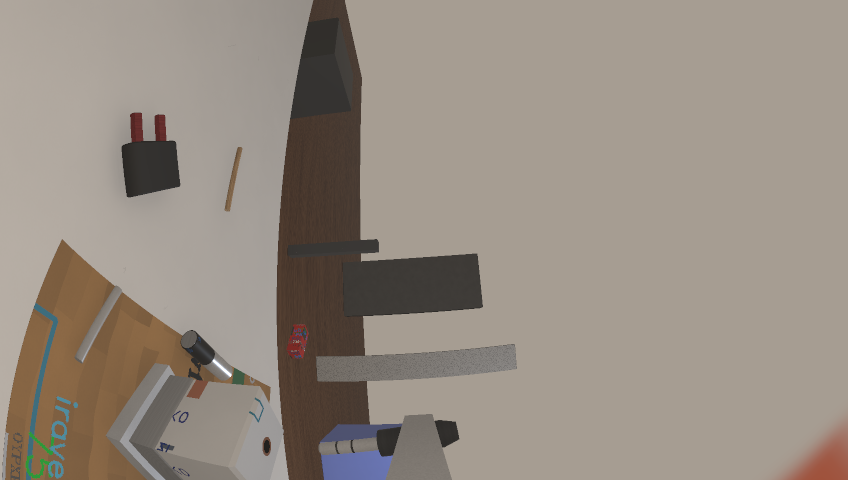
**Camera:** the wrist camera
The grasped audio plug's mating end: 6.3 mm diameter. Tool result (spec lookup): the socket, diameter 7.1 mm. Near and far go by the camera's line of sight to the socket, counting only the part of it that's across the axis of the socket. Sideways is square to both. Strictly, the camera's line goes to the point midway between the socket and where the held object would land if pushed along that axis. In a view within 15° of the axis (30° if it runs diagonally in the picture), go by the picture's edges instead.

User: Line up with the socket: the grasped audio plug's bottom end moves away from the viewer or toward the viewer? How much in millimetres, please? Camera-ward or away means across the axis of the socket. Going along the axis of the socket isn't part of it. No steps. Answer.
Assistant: 0 mm
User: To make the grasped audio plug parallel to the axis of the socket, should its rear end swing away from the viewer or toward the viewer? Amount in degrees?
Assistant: 6° away
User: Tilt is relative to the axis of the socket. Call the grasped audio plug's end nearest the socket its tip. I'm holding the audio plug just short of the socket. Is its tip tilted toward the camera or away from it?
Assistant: Away from the camera.
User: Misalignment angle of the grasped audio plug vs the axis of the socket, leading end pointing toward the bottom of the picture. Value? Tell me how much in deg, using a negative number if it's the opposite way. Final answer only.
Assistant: 6
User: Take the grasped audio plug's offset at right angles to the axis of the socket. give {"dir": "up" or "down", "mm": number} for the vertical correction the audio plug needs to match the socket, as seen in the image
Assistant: {"dir": "down", "mm": 1}
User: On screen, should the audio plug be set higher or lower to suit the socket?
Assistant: lower
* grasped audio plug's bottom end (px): (320, 448)
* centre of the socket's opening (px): (266, 446)
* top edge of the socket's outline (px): (267, 439)
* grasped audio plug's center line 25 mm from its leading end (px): (370, 444)
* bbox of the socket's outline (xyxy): [263, 439, 269, 453]
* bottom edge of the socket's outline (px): (266, 453)
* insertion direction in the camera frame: [-1.00, 0.07, 0.00]
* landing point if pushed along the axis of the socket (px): (267, 444)
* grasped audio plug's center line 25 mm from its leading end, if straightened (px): (371, 450)
